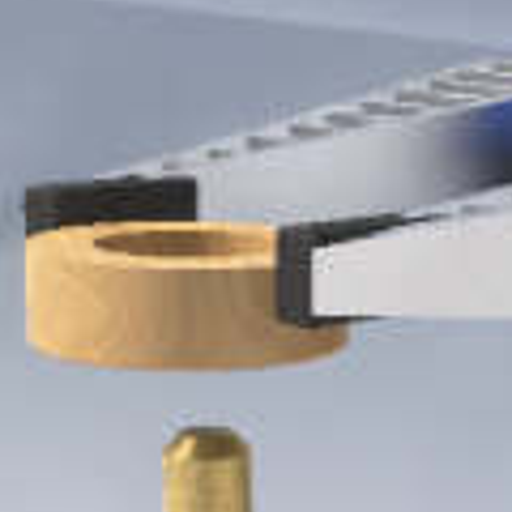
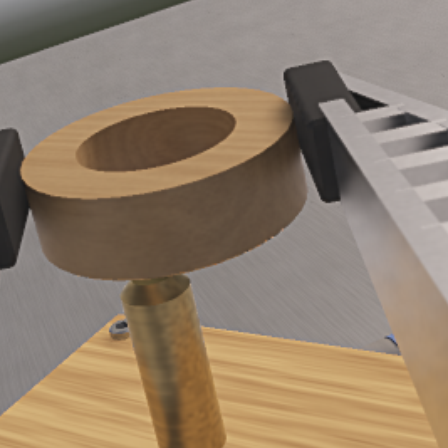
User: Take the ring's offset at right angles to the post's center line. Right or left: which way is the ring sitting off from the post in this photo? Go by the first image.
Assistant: left

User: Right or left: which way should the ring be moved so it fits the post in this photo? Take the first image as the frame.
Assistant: right

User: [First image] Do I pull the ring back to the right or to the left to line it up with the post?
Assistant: right

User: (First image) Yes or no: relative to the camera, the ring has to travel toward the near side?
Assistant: Yes

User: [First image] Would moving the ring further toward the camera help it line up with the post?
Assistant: Yes
